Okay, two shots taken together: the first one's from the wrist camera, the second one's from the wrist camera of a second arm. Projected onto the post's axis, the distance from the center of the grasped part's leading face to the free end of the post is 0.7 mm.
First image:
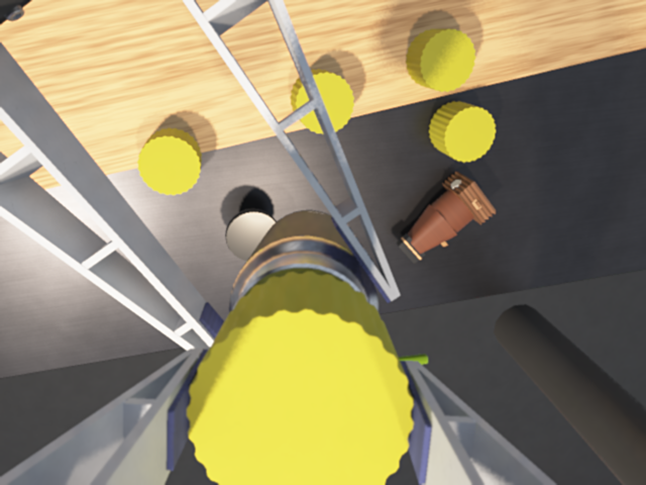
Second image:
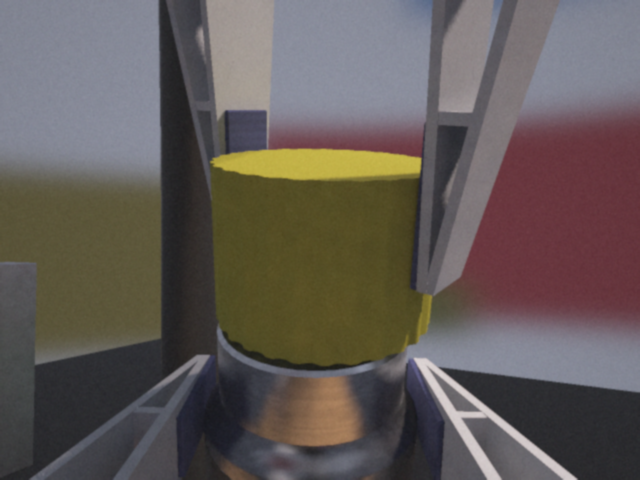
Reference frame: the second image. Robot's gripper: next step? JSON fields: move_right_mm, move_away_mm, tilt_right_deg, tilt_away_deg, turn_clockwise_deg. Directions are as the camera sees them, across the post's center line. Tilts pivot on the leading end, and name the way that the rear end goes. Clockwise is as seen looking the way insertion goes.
{"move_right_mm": -1.8, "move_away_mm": -3.9, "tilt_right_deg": 0, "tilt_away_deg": 0, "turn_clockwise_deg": 0}
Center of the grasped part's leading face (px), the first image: [304, 354]
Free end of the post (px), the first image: [302, 336]
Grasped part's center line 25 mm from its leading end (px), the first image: [301, 405]
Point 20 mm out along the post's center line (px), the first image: [298, 372]
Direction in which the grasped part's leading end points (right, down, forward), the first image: [-0.01, -0.17, 0.98]
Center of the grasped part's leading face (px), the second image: [322, 309]
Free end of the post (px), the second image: [313, 320]
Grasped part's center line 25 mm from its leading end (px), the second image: [326, 187]
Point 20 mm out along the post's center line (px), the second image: [315, 221]
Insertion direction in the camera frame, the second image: [-0.03, 0.96, 0.29]
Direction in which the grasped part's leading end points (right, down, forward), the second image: [-0.03, 0.96, 0.29]
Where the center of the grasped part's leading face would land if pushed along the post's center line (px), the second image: [322, 312]
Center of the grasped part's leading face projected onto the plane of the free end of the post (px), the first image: [304, 353]
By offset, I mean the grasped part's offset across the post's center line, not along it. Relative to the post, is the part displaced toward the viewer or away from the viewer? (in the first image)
Away from the viewer
